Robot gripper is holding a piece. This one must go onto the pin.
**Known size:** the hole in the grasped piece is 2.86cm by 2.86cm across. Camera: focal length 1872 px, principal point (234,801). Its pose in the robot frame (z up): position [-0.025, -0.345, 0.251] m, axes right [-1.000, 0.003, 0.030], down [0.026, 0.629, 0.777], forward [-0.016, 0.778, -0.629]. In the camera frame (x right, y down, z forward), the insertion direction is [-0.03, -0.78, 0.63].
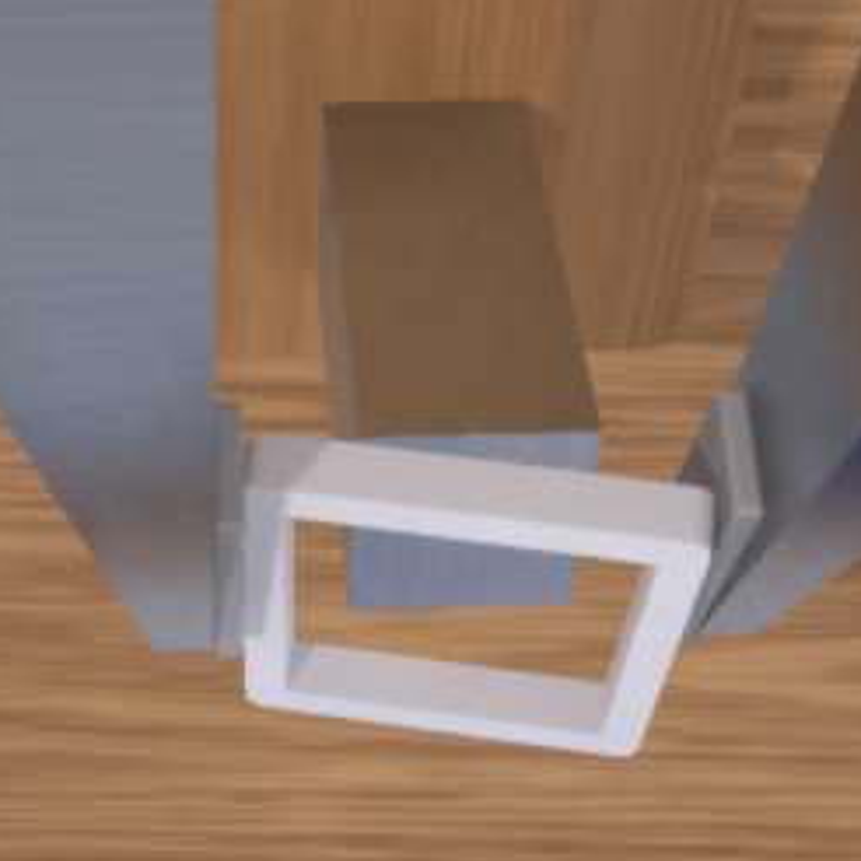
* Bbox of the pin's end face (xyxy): [348, 431, 602, 610]
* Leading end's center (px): (461,579)
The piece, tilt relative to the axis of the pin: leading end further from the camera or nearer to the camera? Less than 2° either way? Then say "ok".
Nearer
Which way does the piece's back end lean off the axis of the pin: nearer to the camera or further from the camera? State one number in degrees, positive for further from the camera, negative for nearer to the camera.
12
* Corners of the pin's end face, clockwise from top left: (359,437), (602,431), (569,605), (348,610)
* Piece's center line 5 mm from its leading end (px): (454,631)
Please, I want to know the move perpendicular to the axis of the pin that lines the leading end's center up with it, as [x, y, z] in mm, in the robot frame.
[-5.3, 18.4, 0.0]
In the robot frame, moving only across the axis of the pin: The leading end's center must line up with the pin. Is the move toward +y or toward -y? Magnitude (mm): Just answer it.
+y, 18.4 mm
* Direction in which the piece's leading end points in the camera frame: [0.17, -0.90, 0.41]
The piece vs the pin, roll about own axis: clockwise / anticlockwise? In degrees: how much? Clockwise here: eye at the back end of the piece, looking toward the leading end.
0°
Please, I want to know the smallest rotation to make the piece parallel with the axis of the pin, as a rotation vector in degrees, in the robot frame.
[14, -12, 0]
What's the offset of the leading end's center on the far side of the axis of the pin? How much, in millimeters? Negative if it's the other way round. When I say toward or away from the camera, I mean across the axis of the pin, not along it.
-19.1
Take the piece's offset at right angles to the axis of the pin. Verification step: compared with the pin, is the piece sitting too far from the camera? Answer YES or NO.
NO
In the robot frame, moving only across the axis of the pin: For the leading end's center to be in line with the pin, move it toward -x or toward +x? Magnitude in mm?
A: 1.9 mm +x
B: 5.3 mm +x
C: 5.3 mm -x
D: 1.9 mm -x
C
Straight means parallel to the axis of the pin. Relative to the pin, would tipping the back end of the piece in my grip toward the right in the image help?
Yes
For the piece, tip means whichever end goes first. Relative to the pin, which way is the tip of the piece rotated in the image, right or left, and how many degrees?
Right, 14 degrees
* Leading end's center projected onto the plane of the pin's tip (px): (431,379)
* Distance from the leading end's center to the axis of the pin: 19.1 mm
